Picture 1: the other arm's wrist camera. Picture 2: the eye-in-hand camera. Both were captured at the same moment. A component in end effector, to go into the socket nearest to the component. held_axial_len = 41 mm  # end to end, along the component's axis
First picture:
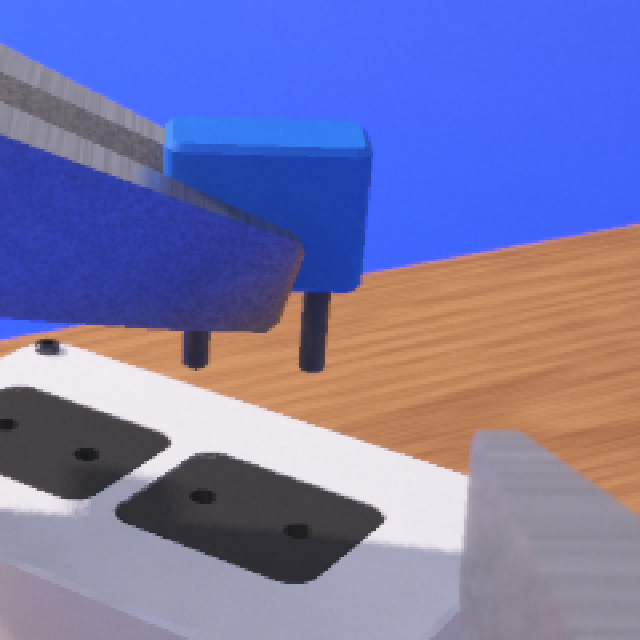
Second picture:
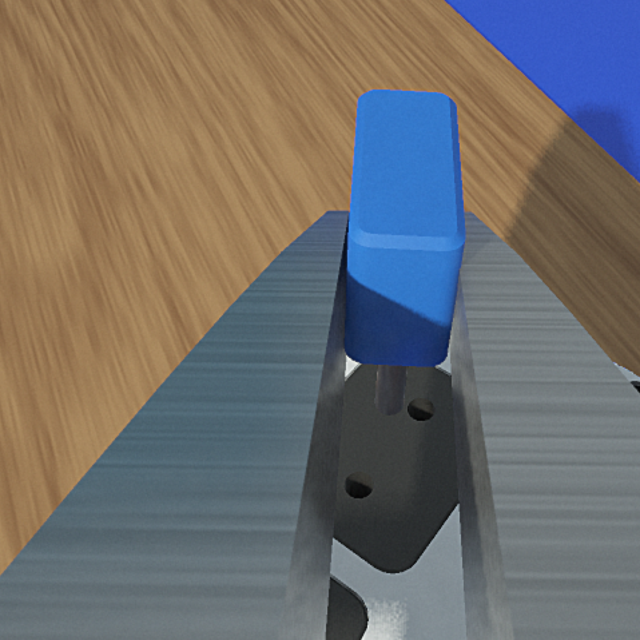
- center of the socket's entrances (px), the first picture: [250, 513]
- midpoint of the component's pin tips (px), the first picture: [253, 367]
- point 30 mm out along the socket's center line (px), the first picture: [259, 353]
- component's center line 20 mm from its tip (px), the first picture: [260, 255]
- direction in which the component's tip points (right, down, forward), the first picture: [-0.03, 0.90, 0.44]
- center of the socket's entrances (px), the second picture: [391, 445]
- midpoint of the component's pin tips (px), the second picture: [390, 354]
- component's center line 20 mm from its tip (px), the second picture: [397, 267]
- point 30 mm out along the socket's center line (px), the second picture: [393, 338]
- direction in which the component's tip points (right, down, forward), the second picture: [-0.06, 0.77, 0.64]
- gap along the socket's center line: 27 mm
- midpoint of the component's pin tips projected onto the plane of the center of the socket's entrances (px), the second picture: [387, 450]
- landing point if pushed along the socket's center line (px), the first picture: [245, 511]

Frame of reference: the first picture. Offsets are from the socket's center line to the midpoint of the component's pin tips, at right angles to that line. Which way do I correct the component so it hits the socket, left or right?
right

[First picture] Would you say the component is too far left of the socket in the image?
Yes

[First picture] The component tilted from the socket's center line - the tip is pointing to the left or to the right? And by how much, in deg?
0°

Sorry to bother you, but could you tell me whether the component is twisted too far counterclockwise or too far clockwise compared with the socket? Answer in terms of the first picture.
Counterclockwise

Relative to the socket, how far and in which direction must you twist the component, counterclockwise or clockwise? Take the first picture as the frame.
Twist it 35° clockwise.

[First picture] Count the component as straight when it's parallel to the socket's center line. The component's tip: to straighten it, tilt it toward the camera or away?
Toward, by 2°.

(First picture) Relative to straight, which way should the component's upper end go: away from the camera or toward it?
Its upper end should go away from the camera.
